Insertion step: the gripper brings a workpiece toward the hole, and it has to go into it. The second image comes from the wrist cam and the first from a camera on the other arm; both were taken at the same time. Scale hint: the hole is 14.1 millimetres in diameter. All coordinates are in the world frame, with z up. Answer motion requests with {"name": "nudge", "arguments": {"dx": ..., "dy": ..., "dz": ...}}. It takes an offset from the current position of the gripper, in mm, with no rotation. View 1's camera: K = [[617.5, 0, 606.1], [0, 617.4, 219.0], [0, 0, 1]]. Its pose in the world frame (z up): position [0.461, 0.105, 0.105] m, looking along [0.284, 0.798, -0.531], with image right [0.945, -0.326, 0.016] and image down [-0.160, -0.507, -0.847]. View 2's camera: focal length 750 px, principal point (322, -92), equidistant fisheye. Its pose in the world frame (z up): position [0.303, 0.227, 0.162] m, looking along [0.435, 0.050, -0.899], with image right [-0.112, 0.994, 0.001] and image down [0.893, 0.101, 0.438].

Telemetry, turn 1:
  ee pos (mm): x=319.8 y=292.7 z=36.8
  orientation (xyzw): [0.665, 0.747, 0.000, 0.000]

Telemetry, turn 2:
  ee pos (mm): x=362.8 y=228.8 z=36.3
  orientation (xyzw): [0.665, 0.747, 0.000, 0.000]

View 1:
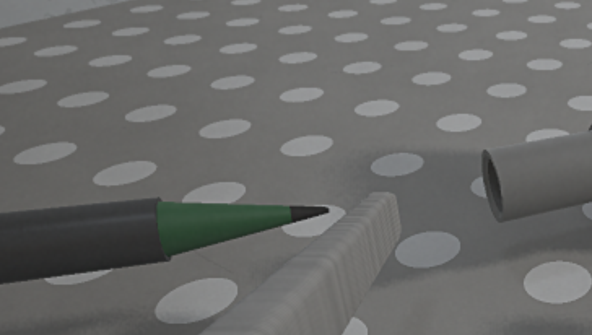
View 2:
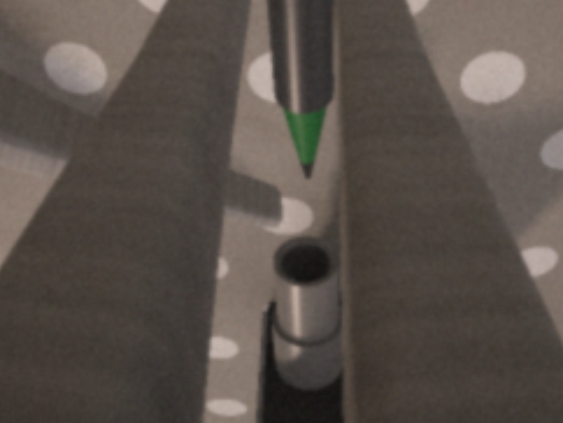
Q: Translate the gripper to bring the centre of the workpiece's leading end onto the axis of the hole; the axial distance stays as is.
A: {"name": "nudge", "arguments": {"dx": 0.1, "dy": -1.3, "dz": -1.8}}

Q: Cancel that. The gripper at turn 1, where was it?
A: x=319.8 y=292.7 z=36.8
